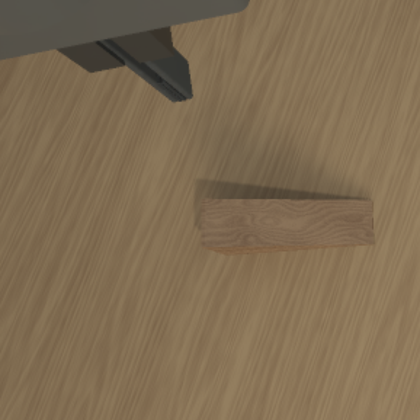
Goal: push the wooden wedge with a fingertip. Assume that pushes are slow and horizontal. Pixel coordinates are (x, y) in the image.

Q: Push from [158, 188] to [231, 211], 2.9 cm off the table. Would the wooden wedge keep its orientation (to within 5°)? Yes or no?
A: Yes

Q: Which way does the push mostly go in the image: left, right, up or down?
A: right
